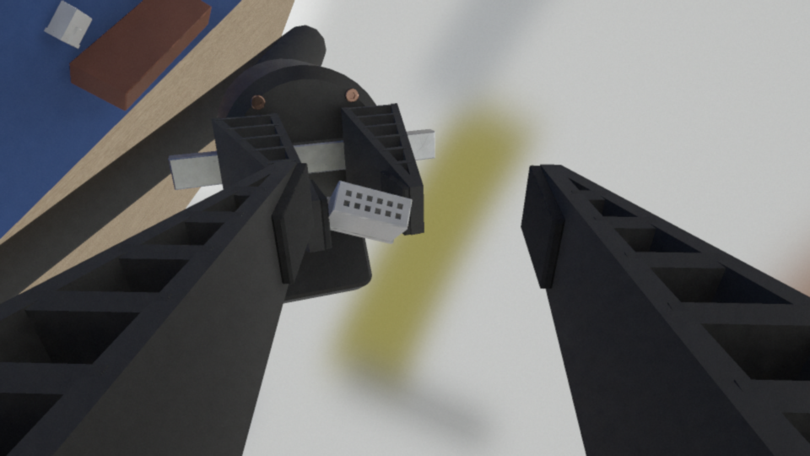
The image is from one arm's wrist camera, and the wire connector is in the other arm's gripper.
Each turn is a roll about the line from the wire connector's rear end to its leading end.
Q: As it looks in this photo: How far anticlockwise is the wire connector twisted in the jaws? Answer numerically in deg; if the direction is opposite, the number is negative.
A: -23
